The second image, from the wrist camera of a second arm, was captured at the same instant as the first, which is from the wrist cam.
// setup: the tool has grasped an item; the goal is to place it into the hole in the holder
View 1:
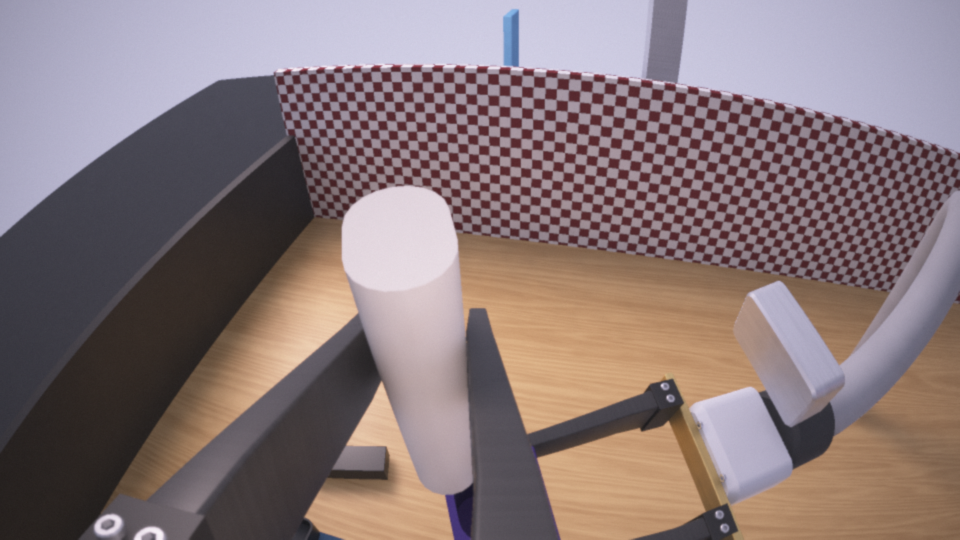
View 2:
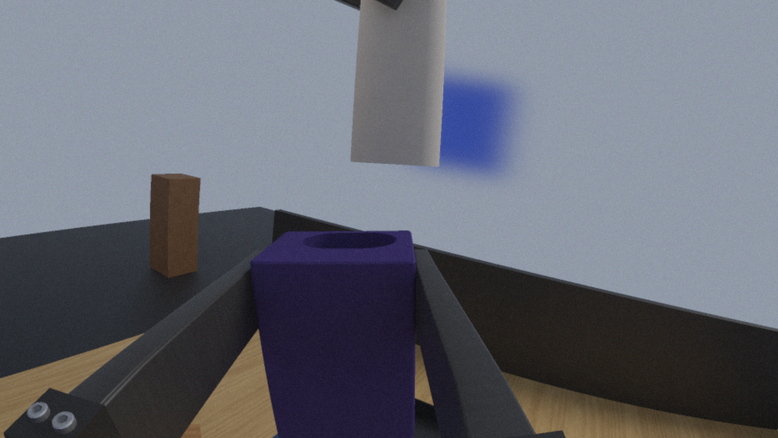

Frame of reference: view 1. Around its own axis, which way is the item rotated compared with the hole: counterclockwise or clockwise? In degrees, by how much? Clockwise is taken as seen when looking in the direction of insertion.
0.4° clockwise

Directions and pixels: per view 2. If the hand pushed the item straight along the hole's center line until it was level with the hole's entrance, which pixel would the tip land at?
[395, 231]

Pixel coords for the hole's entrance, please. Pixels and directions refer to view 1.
[484, 504]

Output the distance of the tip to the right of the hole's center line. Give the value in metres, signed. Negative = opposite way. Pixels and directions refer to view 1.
-0.0169

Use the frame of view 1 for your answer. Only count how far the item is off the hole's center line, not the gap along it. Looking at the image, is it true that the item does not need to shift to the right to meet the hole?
No

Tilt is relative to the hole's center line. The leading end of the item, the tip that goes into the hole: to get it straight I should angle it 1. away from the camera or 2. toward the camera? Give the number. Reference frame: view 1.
1

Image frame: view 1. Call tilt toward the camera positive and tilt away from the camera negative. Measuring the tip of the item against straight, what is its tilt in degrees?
+3.8°

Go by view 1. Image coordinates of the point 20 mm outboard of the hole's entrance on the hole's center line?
[485, 493]

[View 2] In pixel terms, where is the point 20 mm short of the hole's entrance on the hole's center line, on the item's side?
[347, 190]

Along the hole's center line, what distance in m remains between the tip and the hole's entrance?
0.0292 m

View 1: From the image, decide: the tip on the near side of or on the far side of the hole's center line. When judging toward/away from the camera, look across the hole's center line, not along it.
Far side

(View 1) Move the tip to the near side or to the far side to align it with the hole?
Near side

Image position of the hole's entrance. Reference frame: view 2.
[349, 240]

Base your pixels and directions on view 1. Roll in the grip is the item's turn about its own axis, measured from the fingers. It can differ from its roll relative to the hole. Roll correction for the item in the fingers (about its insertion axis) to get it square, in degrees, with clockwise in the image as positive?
12.9°

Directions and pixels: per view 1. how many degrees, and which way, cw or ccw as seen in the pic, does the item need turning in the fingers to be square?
12.9° cw

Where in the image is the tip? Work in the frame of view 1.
[444, 454]

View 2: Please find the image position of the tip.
[394, 163]

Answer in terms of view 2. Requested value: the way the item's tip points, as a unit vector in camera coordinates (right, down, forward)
[-0.06, 0.99, 0.15]

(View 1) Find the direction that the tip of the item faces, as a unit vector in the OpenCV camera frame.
[0.03, 0.71, 0.70]

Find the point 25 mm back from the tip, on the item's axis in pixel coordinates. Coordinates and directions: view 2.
[397, 105]

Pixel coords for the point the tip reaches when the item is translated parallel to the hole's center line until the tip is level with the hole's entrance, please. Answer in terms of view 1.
[447, 474]

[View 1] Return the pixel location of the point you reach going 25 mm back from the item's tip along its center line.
[438, 429]

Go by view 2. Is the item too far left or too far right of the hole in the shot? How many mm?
Right, 19.3 mm
